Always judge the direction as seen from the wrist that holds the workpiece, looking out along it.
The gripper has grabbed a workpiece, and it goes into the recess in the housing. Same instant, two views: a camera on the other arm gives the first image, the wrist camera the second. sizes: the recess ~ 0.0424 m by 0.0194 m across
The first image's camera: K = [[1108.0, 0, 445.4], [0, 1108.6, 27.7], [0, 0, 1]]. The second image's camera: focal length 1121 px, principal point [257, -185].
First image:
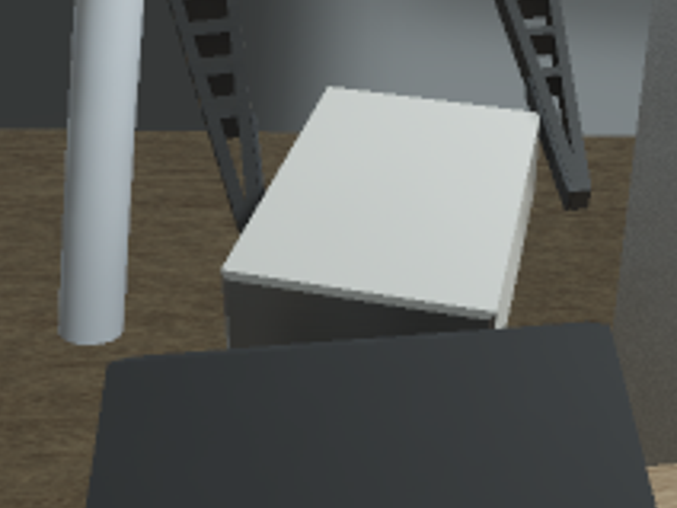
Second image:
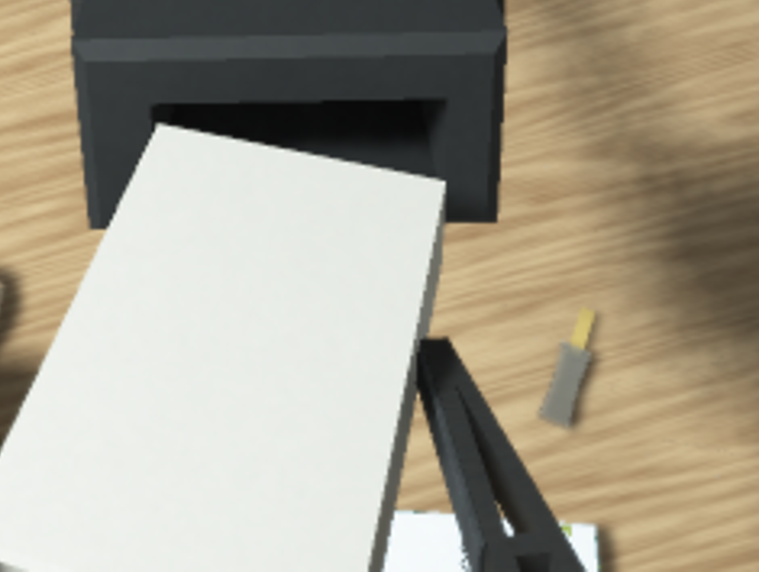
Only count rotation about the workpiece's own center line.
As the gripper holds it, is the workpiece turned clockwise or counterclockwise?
Counterclockwise

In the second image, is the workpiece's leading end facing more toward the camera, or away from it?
Away

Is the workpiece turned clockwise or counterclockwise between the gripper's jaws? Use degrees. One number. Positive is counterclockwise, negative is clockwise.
4
